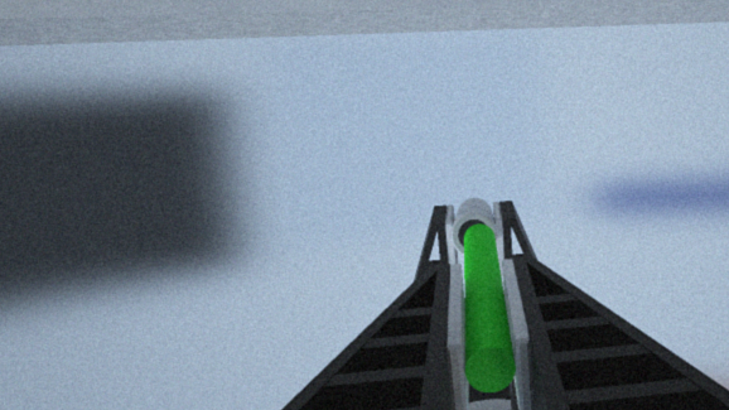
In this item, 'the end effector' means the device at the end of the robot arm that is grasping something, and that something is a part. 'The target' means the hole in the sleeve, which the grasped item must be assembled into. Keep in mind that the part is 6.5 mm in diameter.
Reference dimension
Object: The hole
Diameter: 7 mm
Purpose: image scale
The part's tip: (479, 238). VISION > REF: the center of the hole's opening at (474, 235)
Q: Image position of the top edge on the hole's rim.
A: (474, 219)
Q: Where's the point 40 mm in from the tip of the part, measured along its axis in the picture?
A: (487, 338)
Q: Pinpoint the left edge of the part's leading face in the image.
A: (464, 239)
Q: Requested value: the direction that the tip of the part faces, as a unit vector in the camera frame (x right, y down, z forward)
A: [-0.08, -0.23, 0.97]
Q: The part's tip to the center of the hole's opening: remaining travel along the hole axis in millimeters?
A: Unclear when looking along the axis: probably 0 to 12 mm. A look from the side would settle it.
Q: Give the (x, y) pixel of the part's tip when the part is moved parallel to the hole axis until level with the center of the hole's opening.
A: (479, 235)
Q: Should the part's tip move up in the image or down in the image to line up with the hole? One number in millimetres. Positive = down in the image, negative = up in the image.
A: 0
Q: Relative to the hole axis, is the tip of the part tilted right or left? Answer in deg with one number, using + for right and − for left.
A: -1
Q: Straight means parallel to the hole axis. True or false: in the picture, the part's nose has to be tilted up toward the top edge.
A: False
